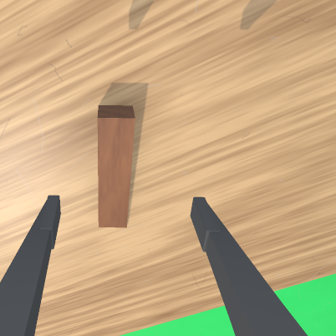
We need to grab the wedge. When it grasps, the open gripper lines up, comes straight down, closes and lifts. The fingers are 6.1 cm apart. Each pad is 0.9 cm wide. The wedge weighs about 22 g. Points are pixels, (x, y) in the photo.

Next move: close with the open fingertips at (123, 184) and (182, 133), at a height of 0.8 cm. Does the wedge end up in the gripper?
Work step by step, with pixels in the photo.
Way in: a finger hits the wedge at (118, 184).
Answer: No.
